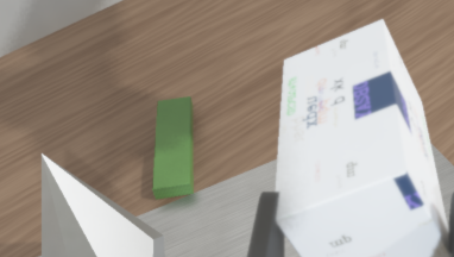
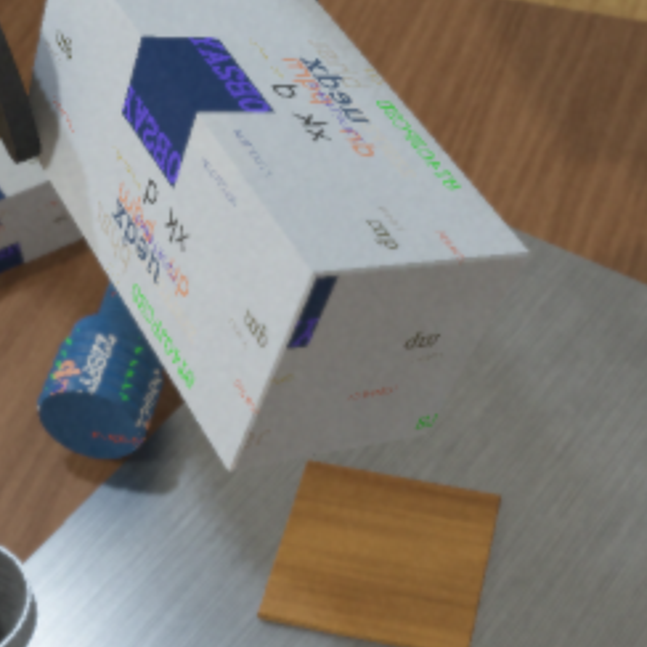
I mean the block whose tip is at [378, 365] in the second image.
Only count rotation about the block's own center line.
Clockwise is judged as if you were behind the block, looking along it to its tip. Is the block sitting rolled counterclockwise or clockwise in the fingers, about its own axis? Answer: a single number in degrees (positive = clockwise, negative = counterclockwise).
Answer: -23

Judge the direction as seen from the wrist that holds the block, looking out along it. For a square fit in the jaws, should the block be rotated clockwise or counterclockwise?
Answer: clockwise
